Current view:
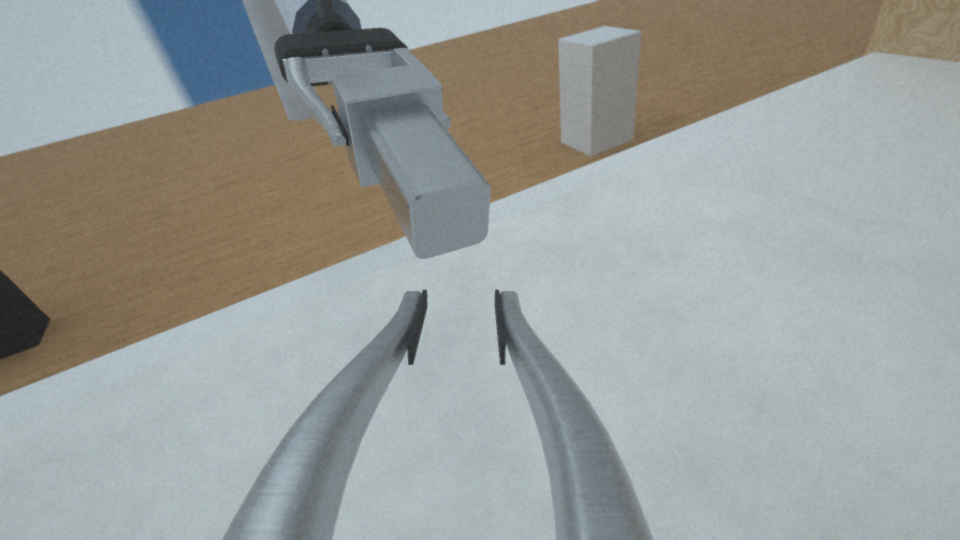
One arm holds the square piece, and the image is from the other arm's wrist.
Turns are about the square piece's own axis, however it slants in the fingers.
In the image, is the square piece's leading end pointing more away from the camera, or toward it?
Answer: Toward
